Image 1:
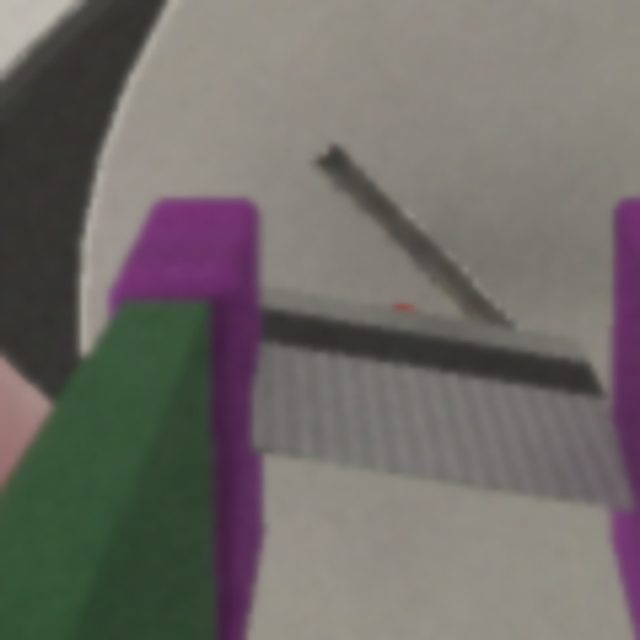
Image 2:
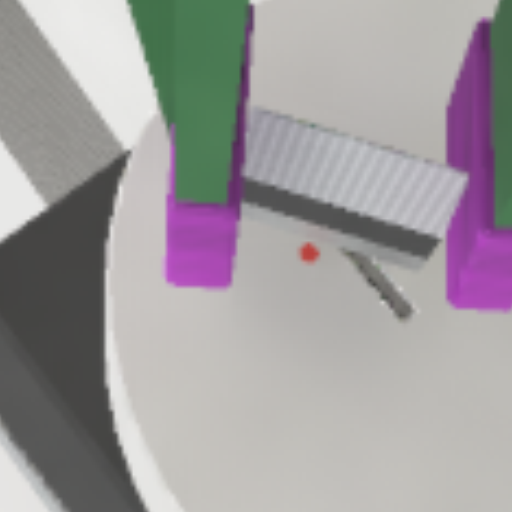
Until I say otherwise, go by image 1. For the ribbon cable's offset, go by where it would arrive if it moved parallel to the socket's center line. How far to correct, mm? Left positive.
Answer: -2.3 mm
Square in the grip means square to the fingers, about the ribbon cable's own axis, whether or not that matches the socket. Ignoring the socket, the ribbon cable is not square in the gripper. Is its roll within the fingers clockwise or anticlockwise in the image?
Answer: Clockwise
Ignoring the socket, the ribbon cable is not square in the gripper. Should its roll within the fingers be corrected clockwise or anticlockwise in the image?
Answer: Anticlockwise
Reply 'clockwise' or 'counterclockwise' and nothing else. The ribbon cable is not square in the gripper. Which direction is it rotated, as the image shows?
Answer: clockwise
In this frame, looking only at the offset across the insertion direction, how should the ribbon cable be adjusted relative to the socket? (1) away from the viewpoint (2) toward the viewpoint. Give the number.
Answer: 2
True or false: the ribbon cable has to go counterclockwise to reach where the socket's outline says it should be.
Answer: False.
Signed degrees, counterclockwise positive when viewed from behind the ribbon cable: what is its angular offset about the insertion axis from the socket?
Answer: +35
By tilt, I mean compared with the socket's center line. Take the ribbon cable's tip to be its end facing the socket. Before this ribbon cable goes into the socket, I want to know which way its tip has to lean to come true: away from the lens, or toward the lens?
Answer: Away from the lens
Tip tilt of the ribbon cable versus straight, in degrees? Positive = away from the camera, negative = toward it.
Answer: -2°
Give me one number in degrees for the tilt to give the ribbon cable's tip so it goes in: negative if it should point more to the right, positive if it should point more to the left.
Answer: -3°
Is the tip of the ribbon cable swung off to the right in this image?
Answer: No.
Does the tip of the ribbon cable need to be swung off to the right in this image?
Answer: Yes.
